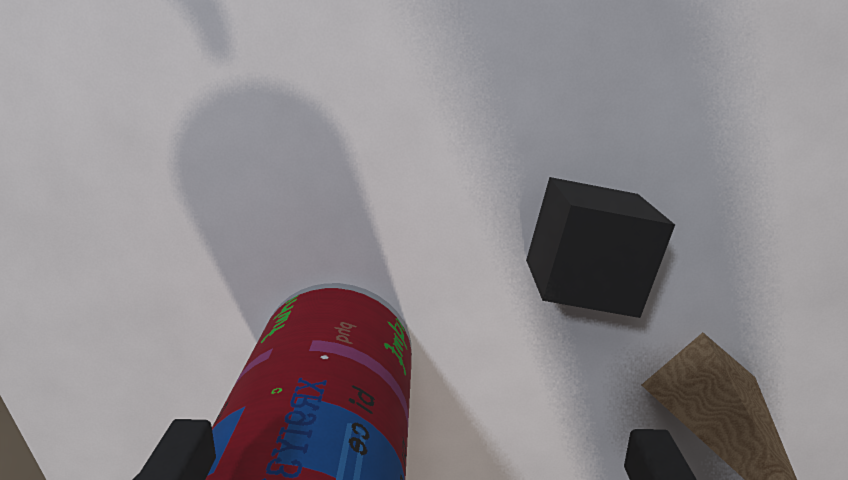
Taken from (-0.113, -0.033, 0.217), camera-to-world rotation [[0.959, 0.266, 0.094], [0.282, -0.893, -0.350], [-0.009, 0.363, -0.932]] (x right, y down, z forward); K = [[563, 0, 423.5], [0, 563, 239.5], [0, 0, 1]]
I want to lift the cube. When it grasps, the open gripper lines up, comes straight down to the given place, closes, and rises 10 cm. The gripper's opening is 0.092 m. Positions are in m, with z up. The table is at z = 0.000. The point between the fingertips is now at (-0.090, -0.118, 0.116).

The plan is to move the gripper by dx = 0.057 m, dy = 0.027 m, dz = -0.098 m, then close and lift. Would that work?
Yes

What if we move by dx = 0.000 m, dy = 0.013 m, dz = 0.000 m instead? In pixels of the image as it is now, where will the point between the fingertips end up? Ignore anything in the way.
(437, 396)

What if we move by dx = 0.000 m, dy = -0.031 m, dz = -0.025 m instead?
(390, 466)
